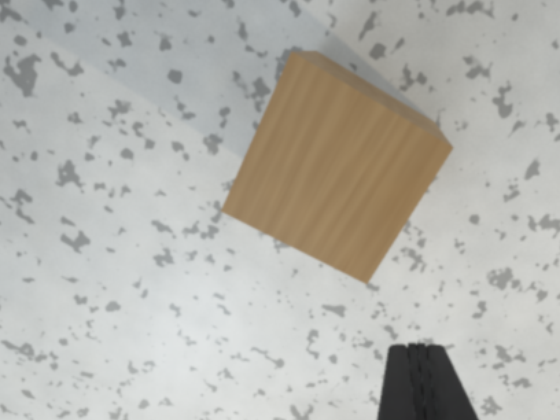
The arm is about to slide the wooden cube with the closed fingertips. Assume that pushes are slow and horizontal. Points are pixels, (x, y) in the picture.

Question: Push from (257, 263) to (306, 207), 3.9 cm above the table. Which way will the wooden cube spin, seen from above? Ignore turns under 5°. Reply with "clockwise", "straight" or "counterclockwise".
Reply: straight
